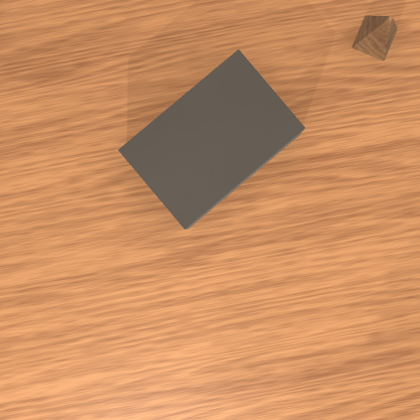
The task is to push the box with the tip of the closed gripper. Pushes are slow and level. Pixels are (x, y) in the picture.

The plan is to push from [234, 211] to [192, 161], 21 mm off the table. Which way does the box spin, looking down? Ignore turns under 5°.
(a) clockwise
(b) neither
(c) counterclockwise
a
